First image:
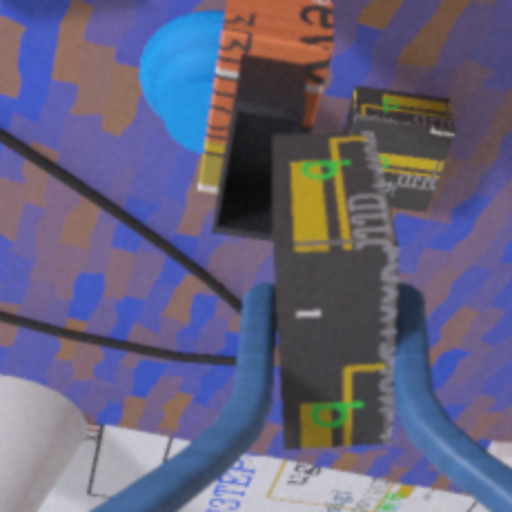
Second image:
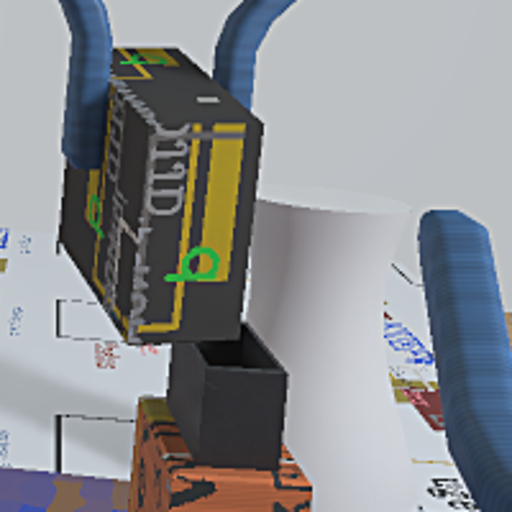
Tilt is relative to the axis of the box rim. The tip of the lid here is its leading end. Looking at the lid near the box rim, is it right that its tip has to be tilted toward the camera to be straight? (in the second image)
Yes
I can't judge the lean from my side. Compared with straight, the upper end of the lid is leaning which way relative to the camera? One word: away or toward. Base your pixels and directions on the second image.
toward
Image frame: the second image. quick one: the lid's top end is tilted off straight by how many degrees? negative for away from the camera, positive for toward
+12°
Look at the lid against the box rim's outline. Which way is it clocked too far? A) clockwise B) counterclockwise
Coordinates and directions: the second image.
B
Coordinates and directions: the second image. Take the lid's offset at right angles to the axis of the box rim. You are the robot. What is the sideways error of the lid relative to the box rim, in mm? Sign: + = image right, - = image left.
-13 mm
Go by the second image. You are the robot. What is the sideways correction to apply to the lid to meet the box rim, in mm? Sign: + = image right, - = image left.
+13 mm
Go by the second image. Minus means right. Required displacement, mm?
-13 mm
